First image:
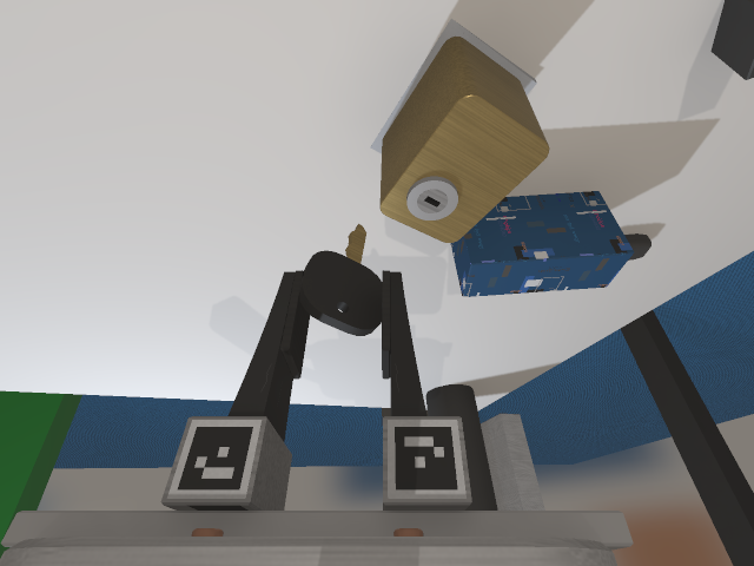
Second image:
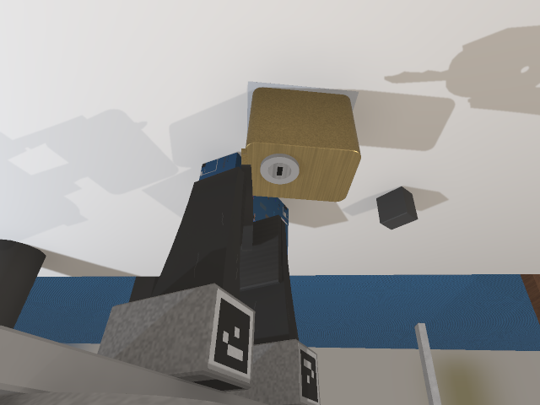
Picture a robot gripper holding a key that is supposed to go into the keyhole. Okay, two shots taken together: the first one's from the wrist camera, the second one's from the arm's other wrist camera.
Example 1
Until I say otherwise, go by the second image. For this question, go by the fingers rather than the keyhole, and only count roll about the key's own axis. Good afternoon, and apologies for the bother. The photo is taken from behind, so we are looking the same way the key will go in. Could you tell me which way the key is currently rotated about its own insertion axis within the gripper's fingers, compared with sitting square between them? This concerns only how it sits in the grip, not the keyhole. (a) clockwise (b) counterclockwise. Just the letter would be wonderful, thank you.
a

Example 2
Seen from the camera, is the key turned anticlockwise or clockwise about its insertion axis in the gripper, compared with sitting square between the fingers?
Clockwise

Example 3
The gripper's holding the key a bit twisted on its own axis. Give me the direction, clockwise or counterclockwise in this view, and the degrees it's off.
Clockwise, 31°

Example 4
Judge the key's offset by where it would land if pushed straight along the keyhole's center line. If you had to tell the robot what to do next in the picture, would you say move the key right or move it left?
I'd say move it right.

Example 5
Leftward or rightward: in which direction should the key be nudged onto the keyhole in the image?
Rightward

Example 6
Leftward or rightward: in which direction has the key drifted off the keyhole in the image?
Leftward

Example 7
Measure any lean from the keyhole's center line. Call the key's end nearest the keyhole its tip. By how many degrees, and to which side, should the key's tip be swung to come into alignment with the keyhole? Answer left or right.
6 degrees, right

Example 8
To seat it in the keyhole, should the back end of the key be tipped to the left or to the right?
left

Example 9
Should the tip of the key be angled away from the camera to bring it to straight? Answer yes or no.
no

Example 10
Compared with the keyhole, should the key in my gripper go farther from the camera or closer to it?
It should go farther from the camera.
